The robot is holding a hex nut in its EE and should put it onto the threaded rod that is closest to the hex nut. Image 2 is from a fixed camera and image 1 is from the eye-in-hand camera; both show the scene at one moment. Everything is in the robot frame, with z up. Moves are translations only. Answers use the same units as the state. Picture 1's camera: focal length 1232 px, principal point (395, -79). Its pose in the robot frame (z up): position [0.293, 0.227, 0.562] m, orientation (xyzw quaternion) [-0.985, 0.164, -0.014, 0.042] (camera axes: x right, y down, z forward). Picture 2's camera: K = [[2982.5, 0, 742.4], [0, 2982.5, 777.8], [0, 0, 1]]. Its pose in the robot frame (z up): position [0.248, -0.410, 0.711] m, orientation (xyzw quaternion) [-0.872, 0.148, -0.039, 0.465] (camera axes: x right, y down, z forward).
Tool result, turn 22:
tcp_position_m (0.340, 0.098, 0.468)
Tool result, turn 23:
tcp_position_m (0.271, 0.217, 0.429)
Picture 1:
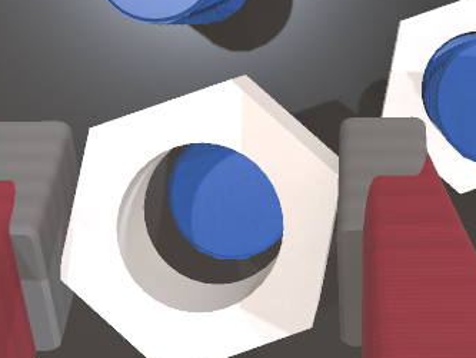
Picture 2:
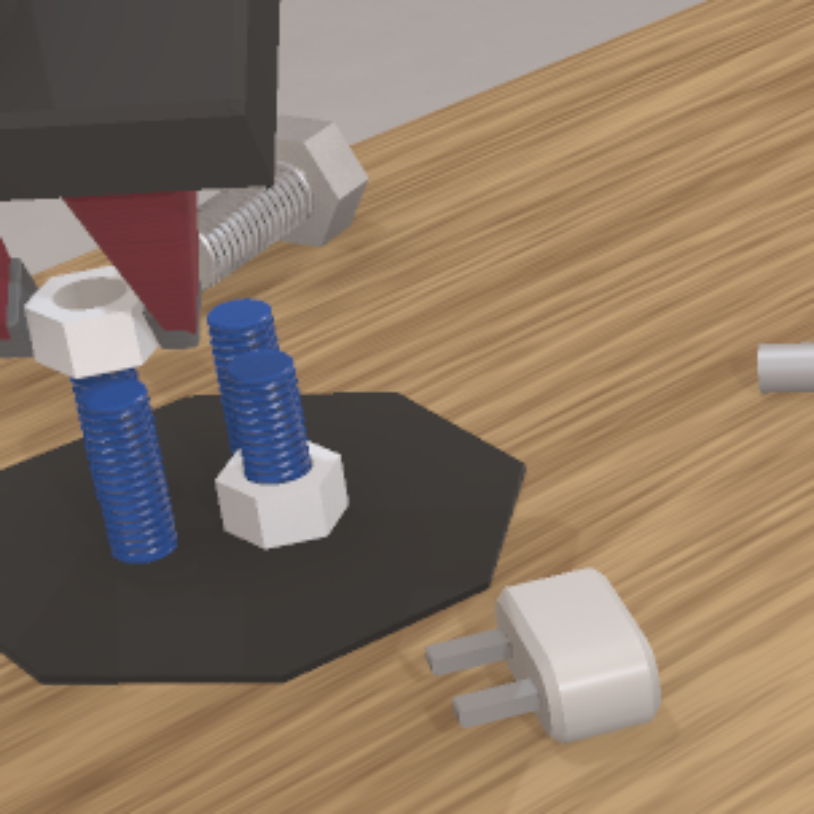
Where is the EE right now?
(0.271, 0.217, 0.429)
